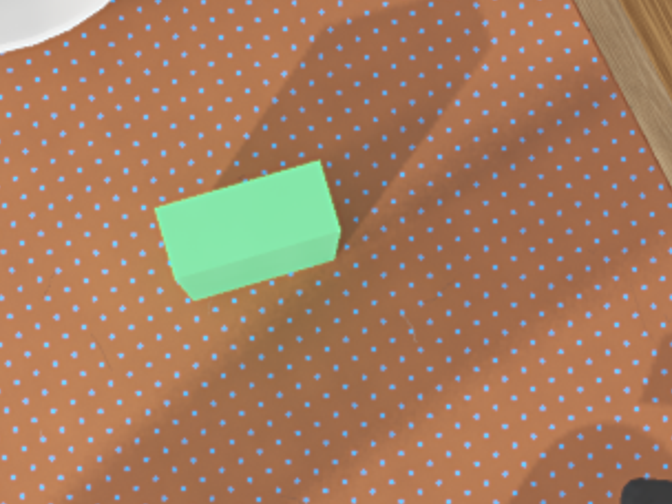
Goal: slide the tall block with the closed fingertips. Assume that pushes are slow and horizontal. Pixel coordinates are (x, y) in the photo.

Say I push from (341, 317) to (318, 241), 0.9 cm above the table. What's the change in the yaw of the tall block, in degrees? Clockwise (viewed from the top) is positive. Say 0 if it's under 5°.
-27
